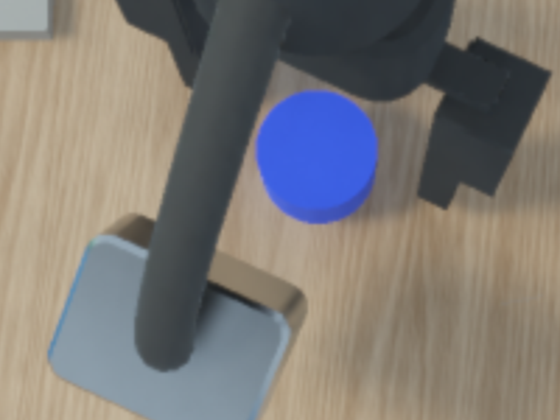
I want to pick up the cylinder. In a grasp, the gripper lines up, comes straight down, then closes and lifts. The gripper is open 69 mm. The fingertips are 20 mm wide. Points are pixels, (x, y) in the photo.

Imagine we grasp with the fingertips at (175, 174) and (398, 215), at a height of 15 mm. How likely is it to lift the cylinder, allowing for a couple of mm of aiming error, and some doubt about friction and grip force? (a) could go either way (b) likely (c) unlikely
b
